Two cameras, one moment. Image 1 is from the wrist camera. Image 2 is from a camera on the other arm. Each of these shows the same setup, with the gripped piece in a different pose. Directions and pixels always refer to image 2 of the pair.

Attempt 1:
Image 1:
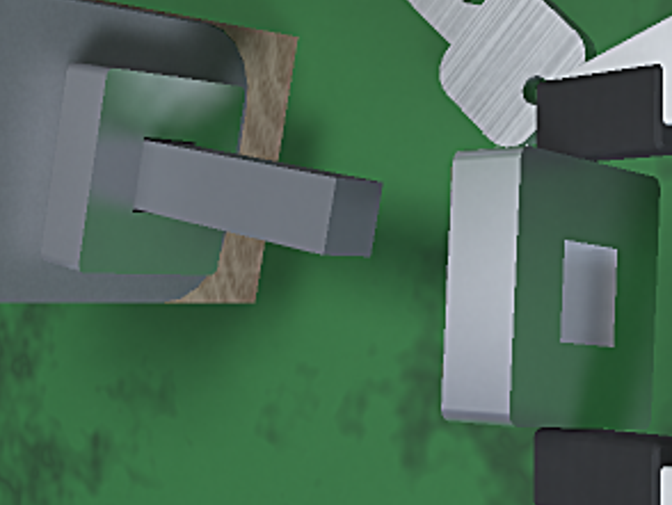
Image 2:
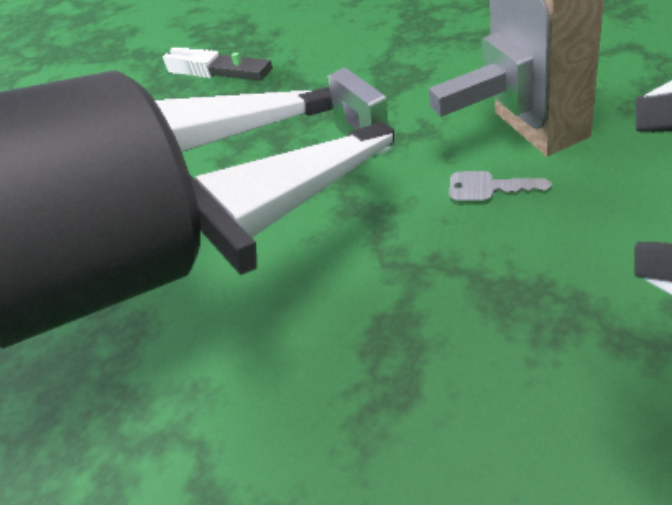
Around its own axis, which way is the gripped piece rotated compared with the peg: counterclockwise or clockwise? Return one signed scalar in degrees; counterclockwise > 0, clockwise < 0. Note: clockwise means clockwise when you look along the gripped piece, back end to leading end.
-4
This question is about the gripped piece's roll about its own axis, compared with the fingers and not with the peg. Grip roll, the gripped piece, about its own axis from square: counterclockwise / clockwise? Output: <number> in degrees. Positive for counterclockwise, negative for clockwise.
-4
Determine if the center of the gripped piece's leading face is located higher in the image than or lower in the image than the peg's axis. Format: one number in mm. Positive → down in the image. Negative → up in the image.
-7.8
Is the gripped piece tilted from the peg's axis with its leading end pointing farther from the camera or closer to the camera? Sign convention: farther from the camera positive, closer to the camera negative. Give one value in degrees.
10

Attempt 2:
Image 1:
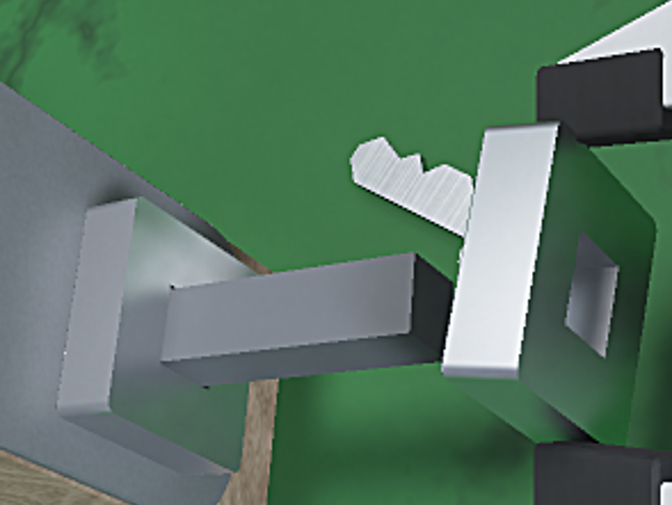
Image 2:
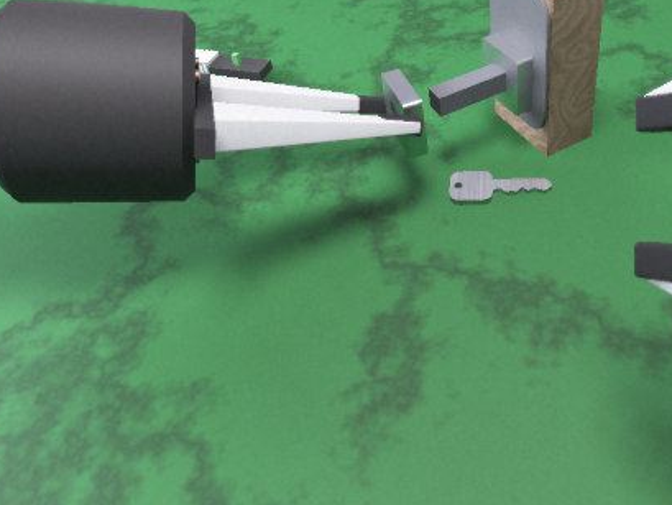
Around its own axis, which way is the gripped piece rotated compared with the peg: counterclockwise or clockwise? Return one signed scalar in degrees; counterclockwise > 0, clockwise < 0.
0
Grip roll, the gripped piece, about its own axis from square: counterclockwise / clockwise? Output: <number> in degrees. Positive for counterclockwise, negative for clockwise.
-21
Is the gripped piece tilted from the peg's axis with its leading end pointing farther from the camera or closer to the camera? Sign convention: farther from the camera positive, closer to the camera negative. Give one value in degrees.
-6

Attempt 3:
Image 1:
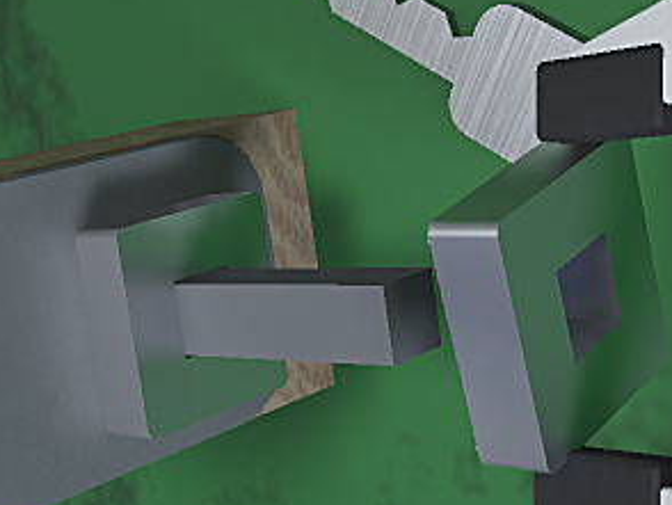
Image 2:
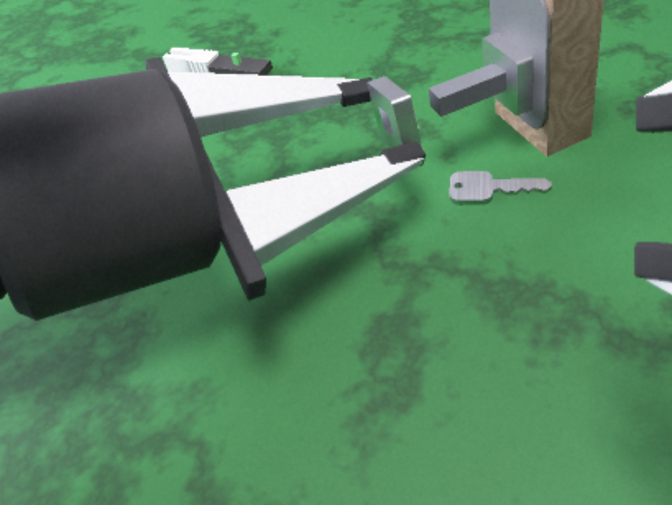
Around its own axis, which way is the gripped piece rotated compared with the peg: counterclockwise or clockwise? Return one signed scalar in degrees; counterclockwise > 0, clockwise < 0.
11
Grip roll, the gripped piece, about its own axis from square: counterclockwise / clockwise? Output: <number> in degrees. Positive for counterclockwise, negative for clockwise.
25
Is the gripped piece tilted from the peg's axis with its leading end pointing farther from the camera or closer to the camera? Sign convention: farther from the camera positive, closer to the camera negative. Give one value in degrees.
-2

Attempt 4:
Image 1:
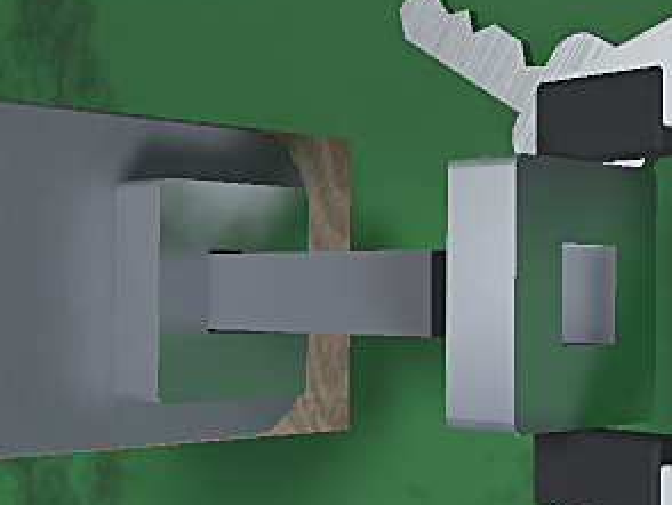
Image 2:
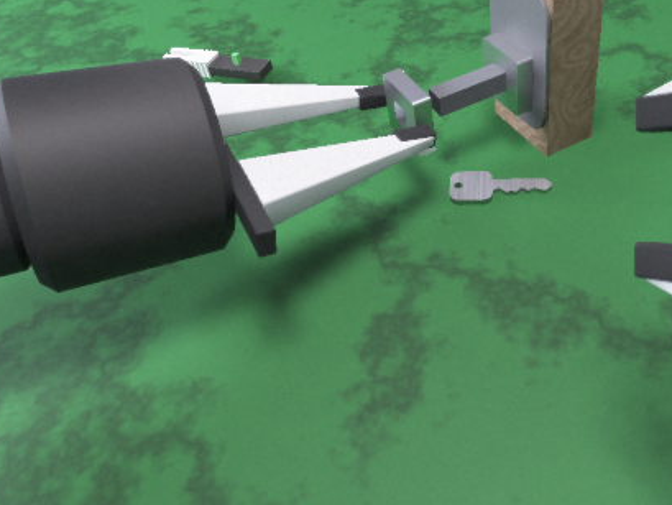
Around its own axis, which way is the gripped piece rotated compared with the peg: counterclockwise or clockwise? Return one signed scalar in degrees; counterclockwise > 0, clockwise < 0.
0
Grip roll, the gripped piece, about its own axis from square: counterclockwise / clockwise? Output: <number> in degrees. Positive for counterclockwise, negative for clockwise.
0
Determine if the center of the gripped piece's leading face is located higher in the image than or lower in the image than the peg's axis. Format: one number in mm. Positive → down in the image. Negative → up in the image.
0.0
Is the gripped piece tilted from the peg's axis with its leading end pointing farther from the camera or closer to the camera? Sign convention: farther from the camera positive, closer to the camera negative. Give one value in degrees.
0

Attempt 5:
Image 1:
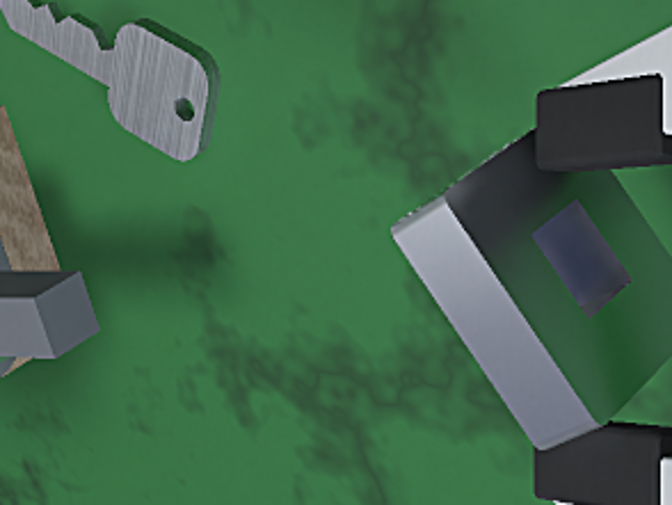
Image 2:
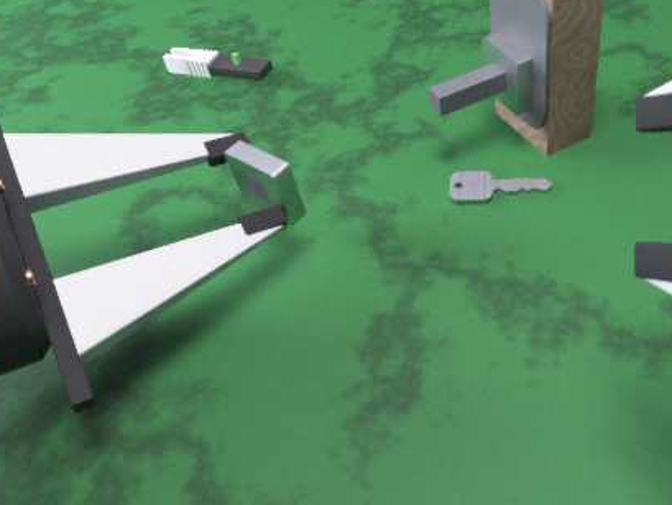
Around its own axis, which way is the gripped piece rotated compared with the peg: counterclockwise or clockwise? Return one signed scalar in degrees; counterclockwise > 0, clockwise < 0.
-1
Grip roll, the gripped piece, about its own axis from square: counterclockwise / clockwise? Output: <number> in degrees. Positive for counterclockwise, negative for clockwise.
26
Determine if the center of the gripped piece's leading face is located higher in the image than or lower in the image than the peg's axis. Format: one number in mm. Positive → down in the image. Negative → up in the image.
4.0
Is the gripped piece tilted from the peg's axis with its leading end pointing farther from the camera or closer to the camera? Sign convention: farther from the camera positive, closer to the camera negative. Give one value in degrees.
18
